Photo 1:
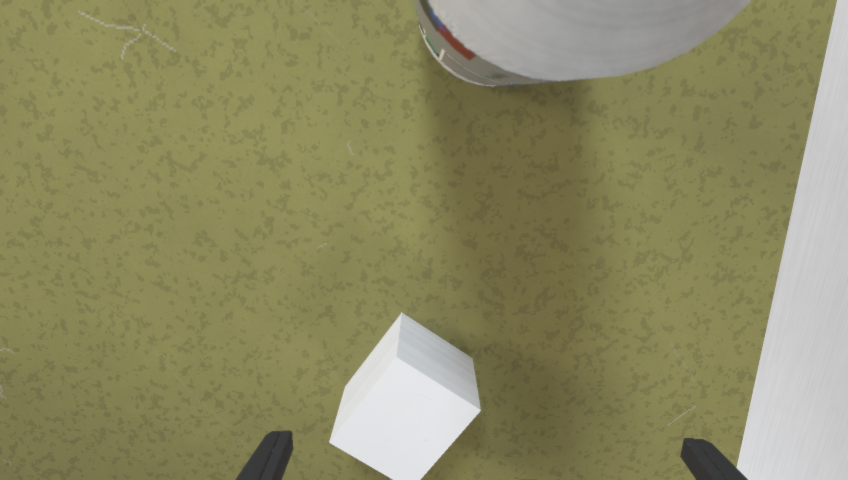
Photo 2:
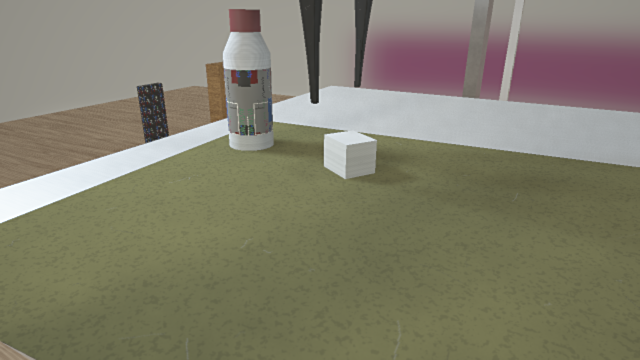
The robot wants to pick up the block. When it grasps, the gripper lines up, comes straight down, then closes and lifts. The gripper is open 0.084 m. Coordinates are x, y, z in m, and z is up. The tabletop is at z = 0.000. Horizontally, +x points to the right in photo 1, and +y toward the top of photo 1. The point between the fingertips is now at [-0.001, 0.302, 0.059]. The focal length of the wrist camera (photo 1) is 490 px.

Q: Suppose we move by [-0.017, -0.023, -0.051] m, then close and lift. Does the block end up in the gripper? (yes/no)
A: yes

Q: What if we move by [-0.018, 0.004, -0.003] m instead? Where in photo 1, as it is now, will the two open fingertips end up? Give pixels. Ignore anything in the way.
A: [214, 414] and [597, 421]

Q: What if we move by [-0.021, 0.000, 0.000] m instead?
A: [197, 438] and [583, 445]

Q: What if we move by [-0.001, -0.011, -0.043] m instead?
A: [329, 375] and [602, 379]

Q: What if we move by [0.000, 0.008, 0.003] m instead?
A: [286, 417] and [693, 425]

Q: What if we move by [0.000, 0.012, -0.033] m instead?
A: [321, 320] and [628, 325]

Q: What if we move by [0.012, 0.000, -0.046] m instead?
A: [372, 337] and [646, 341]
